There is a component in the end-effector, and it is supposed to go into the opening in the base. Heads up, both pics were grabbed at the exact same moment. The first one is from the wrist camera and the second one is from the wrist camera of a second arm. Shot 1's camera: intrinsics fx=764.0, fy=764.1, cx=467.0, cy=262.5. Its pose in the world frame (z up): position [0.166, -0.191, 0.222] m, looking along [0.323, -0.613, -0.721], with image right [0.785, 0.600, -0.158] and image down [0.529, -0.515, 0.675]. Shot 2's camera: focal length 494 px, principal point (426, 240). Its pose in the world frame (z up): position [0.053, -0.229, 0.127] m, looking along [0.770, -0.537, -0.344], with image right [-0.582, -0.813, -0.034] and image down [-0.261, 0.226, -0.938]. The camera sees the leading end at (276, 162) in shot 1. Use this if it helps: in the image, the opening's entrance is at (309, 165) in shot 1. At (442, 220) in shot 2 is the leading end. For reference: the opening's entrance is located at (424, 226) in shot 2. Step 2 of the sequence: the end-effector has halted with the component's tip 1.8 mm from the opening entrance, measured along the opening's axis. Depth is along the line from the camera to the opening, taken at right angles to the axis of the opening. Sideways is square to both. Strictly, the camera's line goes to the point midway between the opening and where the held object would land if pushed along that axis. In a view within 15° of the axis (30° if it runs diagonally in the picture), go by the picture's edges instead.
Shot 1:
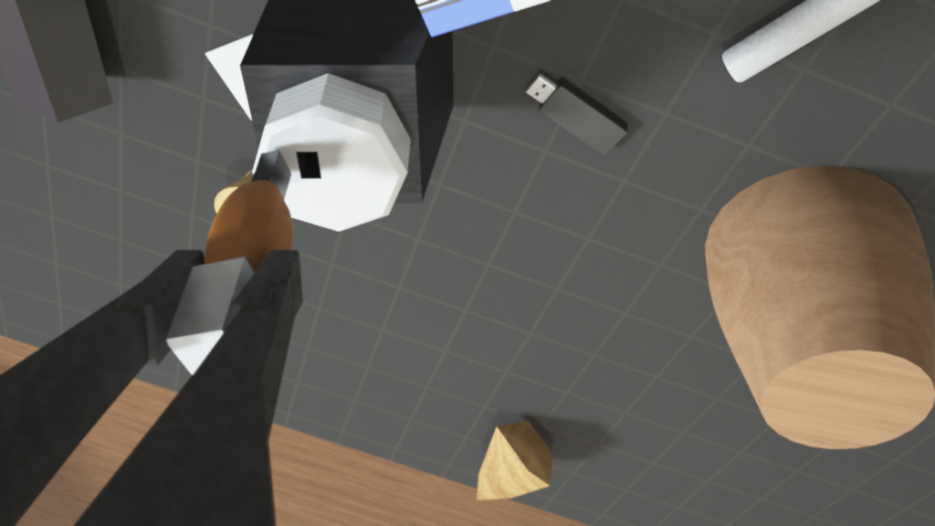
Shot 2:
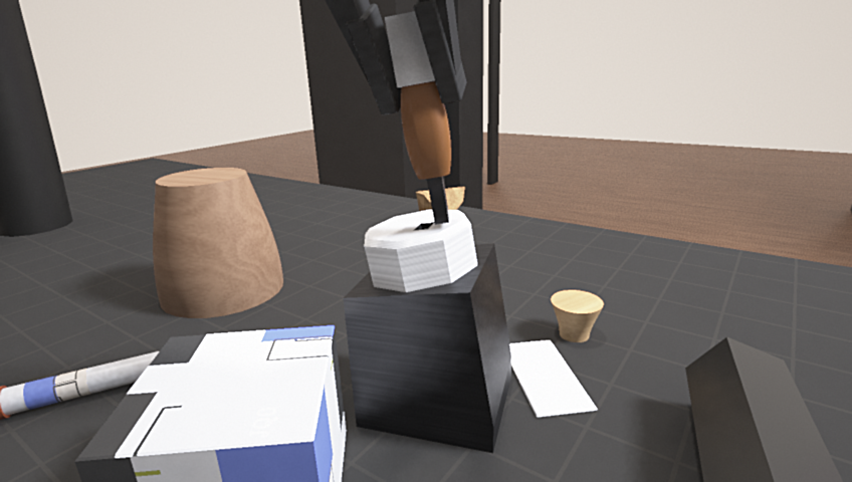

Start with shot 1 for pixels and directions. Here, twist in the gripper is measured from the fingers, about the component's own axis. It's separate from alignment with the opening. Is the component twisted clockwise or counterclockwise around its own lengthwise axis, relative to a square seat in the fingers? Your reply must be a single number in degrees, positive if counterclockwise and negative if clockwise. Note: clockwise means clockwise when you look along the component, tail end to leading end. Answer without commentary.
14
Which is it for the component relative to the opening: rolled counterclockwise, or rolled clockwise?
counterclockwise
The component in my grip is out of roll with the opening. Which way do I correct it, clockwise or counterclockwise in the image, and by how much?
Clockwise, by 14°.
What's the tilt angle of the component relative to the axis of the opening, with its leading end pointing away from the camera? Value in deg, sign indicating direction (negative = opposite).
-1
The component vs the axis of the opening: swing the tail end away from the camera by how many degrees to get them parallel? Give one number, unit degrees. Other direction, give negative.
-1
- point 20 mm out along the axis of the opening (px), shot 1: (295, 216)
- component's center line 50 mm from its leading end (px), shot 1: (229, 313)
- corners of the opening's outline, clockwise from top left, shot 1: (295, 151), (317, 151), (321, 178), (300, 178)
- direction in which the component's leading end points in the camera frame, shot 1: [0.01, -0.69, 0.72]
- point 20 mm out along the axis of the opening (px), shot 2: (412, 168)
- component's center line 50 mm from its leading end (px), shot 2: (415, 62)
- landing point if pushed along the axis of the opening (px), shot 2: (443, 226)
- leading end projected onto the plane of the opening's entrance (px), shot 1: (278, 158)
